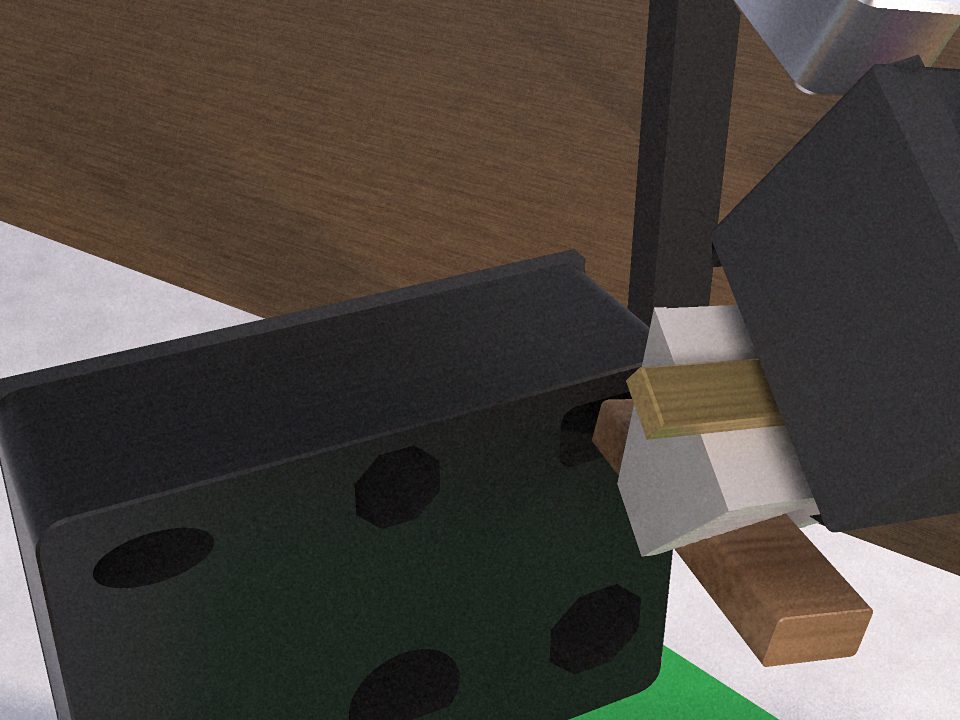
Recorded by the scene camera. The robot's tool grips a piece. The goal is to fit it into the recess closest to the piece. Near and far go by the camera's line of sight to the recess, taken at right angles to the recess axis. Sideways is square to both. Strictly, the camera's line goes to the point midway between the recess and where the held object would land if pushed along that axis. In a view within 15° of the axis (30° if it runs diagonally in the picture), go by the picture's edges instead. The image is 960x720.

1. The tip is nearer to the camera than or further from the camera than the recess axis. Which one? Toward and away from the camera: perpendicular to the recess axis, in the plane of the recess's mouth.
Nearer

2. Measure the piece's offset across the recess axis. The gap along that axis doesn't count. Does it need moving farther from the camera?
Yes.

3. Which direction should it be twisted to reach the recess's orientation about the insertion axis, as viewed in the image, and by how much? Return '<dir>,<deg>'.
counterclockwise,11

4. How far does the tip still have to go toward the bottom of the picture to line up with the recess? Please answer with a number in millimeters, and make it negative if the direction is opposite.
6.1

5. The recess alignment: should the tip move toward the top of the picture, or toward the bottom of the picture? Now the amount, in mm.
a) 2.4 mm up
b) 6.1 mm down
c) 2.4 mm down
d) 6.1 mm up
b

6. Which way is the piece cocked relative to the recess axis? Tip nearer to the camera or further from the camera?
Further

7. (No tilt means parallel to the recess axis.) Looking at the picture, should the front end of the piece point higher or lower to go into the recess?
lower

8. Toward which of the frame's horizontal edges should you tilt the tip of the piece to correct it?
Toward the bottom edge

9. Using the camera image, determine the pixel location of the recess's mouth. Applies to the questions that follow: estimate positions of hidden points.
(609, 426)

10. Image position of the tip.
(637, 419)

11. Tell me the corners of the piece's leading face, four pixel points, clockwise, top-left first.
(602, 399), (684, 397), (671, 439), (590, 442)

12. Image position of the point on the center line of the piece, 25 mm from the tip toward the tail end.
(686, 478)

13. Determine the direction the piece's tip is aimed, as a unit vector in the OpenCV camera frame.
[-0.35, -0.49, 0.80]

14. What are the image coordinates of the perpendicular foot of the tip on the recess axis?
(636, 453)
